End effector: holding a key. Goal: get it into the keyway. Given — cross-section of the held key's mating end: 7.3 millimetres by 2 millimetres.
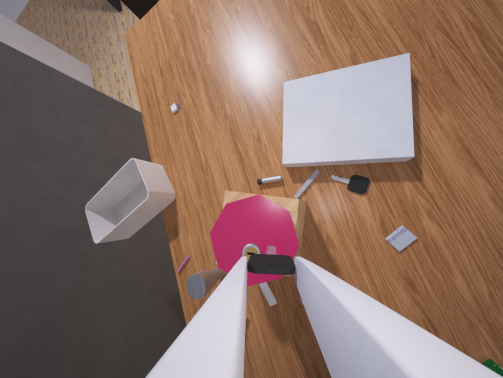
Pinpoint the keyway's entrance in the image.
(251, 253)
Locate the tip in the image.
(270, 247)
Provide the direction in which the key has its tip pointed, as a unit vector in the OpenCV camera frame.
[0.11, 0.08, 0.99]
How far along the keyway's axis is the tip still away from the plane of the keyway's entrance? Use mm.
Hard to tell at this size: roughly 23 to 43 mm. A closer look would settle it.
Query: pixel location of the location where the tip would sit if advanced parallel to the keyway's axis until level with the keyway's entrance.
(270, 238)
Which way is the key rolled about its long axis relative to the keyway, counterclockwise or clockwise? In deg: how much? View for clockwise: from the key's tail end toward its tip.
Hard to tell from this view: somewhere between 5° clockwise and 27° counterclockwise. A closer look or another angle would help.
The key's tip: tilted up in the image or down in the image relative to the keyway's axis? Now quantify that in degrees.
down, 1°
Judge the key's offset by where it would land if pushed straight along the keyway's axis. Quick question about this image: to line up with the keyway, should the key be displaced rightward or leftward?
It should be displaced leftward.
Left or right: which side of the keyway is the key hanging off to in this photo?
right
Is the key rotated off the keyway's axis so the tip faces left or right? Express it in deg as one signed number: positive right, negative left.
0
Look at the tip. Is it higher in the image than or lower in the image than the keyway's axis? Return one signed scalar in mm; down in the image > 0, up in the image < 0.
-15.1
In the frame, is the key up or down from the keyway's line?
It's up from the line in the frame.
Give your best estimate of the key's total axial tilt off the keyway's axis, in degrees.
1°
